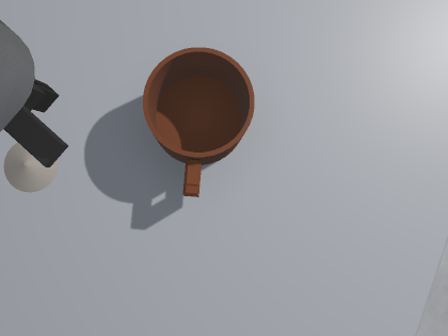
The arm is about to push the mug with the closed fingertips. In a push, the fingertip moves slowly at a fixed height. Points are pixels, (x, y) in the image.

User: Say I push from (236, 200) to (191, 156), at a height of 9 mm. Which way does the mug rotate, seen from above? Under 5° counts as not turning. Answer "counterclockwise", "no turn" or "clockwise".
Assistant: clockwise
